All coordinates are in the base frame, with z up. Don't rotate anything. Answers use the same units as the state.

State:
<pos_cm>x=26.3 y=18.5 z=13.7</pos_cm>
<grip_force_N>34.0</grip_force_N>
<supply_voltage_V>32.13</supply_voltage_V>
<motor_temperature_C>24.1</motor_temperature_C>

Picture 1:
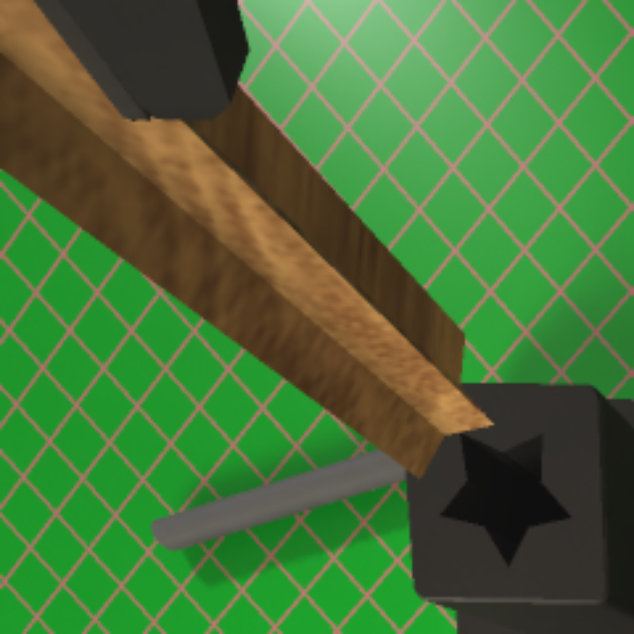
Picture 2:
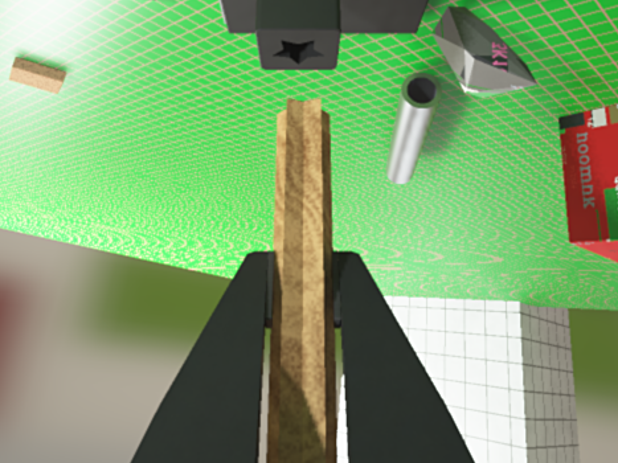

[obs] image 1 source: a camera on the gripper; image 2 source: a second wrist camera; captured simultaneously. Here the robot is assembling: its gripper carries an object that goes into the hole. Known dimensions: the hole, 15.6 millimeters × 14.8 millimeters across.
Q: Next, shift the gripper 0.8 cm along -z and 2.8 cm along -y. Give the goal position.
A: x=26.3 y=15.7 z=12.9
